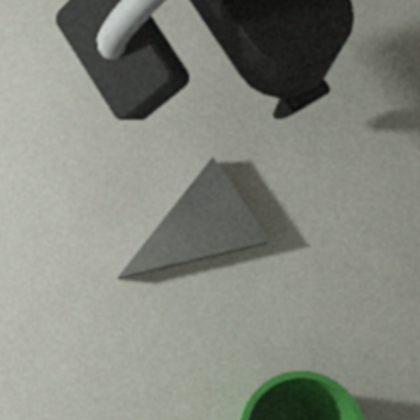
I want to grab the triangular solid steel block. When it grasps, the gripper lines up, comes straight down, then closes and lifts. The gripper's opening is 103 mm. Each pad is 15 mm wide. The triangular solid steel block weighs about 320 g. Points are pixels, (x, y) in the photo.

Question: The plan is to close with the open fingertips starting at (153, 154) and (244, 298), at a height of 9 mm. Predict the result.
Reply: It's held firmly, and lifts cleanly.
